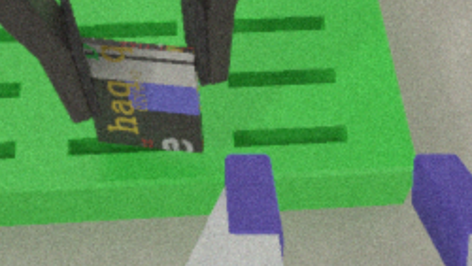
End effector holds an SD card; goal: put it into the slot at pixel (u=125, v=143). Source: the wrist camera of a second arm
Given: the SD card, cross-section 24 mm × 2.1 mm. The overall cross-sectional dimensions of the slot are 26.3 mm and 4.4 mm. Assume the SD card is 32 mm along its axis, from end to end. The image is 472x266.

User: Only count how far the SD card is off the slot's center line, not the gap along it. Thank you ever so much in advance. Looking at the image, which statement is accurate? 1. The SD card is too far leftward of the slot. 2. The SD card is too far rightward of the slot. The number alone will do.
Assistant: 2
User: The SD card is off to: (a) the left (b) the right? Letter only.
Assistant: b
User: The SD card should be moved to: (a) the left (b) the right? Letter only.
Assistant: a
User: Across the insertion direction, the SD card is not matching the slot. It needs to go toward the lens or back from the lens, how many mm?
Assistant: Back from the lens, 3 mm.
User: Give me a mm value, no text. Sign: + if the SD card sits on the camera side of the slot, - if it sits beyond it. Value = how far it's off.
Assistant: 3
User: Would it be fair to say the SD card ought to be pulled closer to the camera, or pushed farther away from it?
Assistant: pushed
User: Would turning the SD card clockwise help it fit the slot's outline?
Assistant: No.
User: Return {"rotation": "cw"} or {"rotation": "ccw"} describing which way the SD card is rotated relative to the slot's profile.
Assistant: {"rotation": "cw"}
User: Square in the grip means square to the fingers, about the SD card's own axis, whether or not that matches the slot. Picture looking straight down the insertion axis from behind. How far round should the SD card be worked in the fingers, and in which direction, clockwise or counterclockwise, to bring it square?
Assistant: 27° counterclockwise
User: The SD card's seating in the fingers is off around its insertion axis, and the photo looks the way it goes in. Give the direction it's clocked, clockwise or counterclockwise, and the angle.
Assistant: clockwise, 27°
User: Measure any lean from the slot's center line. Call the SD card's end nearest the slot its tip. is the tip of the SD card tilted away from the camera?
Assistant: no
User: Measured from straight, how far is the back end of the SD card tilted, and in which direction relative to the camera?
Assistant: 10°, away from the camera
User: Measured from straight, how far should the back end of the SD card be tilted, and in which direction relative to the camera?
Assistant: 10°, toward the camera
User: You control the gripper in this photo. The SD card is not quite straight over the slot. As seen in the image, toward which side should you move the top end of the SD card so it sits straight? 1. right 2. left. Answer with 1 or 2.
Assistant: 1
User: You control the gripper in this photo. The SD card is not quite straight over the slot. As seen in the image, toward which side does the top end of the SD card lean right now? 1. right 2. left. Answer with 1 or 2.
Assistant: 2
